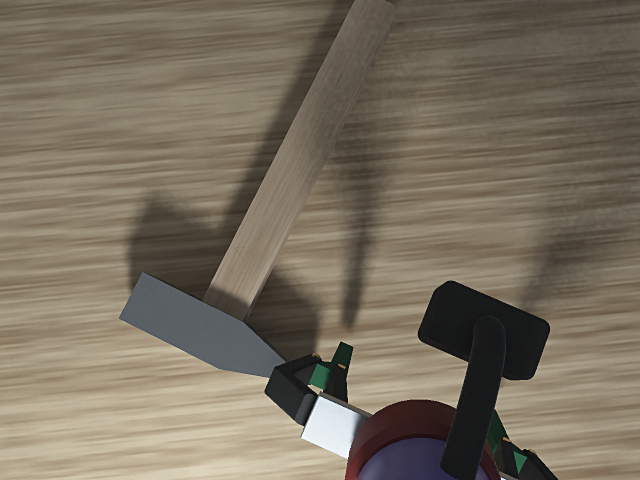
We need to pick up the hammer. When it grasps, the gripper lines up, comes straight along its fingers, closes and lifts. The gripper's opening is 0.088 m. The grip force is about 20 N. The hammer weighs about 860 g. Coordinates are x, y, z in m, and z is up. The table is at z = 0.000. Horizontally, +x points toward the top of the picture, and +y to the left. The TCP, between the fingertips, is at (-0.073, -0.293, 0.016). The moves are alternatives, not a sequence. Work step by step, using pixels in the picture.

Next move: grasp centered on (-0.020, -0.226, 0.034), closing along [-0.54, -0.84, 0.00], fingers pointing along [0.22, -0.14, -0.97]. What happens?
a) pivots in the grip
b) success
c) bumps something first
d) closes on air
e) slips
Open fingertips: (247, 259) and (367, 337)
Their height above the table: 0.034 m
Way in: clear.
Between the pads: nothing. They close 0.008 m short of it.
Answer: d

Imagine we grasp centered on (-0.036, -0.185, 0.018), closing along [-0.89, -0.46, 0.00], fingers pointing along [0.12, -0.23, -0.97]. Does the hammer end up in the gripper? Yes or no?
Open fingertips: (212, 263) and (274, 387)
Their height above the table: 0.018 m
Way in: clear.
The fingers overlap it by 0.016 m from their tips.
They meet a corner or a slope.
That's too steep for friction to hold.
Answer: No

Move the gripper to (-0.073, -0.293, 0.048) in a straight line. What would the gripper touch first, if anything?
Path of the gripper's tip: (414, 383) to (421, 388)
Height above the table: 0.016 m to 0.048 m
Nothing is in the way.
Answer: Nothing
